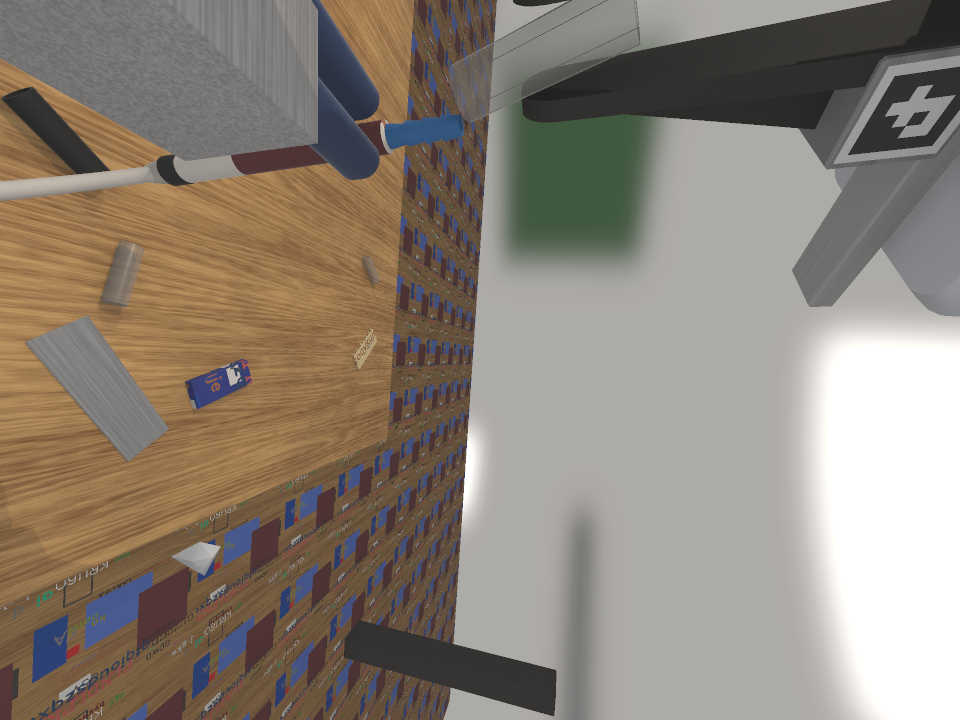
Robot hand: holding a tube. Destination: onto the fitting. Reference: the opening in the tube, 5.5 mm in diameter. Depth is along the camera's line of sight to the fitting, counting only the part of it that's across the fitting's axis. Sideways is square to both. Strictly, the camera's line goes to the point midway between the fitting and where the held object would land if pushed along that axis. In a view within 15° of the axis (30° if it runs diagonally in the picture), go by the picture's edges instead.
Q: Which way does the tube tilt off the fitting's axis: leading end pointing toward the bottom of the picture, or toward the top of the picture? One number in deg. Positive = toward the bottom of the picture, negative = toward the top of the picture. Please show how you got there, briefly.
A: Leading end at (461, 95)
30 mm back along its center line: (618, 15)
If it were straight, that would be at (619, 67)
The difference has a component of 50.2 px toward the top of the picture
At about 7.46 px/mm, that's 50.2 / 7.46 = 6.7 mm
Its back end leans asin(6.7 / 30) = 13° that way, so its leading end points toward the bottom of the picture
Final answer: 13
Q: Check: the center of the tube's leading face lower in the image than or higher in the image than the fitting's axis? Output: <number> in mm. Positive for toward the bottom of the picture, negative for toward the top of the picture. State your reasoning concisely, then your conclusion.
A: Leading end at (461, 95), fitting at (461, 125)
Gap along the axis ≈ 1.3 mm
Pushed straight on, it lands at (454, 96)
Its miss has a component of 29.9 px toward the top of the picture
Scale that way ≈ 5.79 px/mm
Offset = 29.9 / 5.79 = 5.2 mm
Final answer: -5.2
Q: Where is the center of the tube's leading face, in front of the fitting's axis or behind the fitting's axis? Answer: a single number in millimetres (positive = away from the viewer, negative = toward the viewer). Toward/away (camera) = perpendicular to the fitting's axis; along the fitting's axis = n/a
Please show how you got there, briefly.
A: Leading end at (461, 95), fitting at (461, 125)
Gap along the axis ≈ 1.3 mm
Pushed straight on, it lands at (454, 96)
Its miss has a component of 2.7 px toward the viewer
Scale that way ≈ 1.11 px/mm
Offset = 2.7 / 1.11 = 2.4 mm
Final answer: -2.4
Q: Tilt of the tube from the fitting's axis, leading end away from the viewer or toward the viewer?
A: away
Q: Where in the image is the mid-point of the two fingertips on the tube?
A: (518, 47)
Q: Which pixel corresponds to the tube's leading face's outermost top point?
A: (451, 65)
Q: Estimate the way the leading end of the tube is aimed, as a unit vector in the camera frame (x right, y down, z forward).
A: [-0.89, 0.12, 0.44]
